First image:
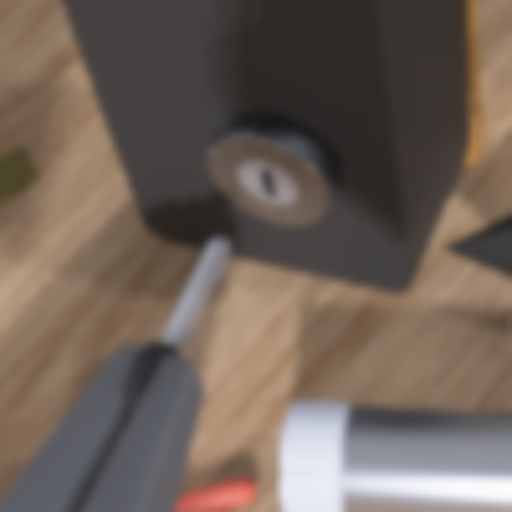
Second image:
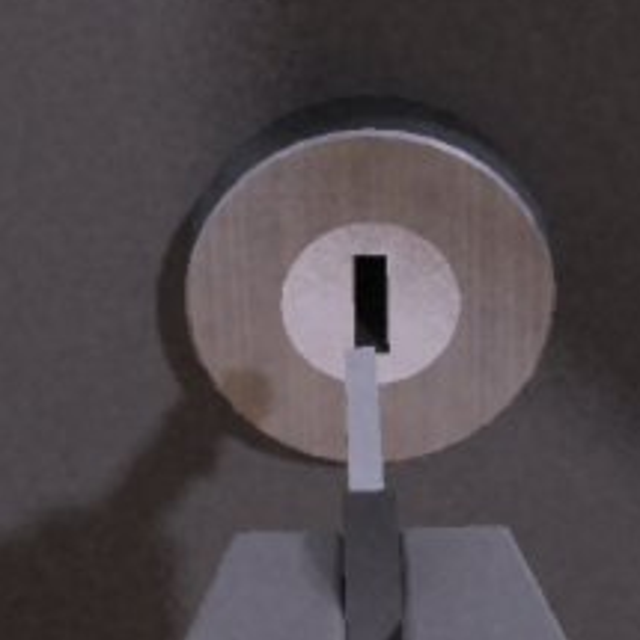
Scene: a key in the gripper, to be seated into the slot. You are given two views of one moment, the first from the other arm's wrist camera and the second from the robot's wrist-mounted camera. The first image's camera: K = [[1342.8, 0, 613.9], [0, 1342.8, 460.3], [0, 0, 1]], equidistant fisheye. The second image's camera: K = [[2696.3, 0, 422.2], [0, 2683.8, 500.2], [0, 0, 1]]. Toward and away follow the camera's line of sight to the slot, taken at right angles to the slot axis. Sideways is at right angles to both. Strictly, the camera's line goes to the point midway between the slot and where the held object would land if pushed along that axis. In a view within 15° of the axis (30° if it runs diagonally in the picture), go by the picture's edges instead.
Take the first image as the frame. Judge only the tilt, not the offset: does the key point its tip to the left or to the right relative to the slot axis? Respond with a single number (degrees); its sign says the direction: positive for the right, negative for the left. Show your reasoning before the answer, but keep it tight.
Tip at (224, 243)
20 mm back along its center line: (186, 321)
If it were straight, that would be at (185, 320)
The difference has a component of 1.0 px to the right
At about 4.95 px/mm, that's 1.0 / 4.95 = 0.2 mm
Its tail end leans asin(0.2 / 20) = 1° that way, so its tip points to the left
Answer: -1
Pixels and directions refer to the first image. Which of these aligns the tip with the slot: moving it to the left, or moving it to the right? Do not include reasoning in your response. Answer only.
right
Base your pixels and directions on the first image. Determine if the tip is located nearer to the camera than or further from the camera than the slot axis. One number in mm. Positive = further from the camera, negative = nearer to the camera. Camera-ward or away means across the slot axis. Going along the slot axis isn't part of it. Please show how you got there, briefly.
The first image: tip at (224, 243), slot at (268, 183)
The second image: tip at (360, 379), slot at (370, 304)
Let g be the gap along the axis, d the offset away from the first image's camera, and s the offset to the right in the first image
s ≈ -2.3 mm
In the first image it looks 15.0 mm out along the axis: 0.84 g + 0.55 d = 15.0
In the second image it looks 5.3 mm out along the axis: 0.42 g + 0.81 d + 0.41 s = 5.3
Solving: g = 19.4 mm, d = -2.3 mm
Answer: -2.3
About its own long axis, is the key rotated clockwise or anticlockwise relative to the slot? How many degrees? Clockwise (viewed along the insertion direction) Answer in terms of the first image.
0 degrees
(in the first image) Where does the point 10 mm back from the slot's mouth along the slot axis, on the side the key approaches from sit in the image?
(249, 218)
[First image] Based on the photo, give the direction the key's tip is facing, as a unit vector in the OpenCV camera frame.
[0.24, -0.85, 0.47]
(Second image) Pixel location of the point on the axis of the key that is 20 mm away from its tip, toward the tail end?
(366, 516)
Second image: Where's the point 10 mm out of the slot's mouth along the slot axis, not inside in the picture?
(372, 360)
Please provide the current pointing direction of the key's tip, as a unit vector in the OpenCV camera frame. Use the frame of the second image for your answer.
[-0.04, -0.49, 0.87]
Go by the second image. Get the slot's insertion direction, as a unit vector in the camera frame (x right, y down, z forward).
[-0.03, -0.49, 0.87]
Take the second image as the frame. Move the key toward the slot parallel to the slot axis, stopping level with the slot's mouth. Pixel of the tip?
(357, 267)
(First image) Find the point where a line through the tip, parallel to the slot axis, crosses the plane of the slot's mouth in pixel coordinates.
(261, 172)
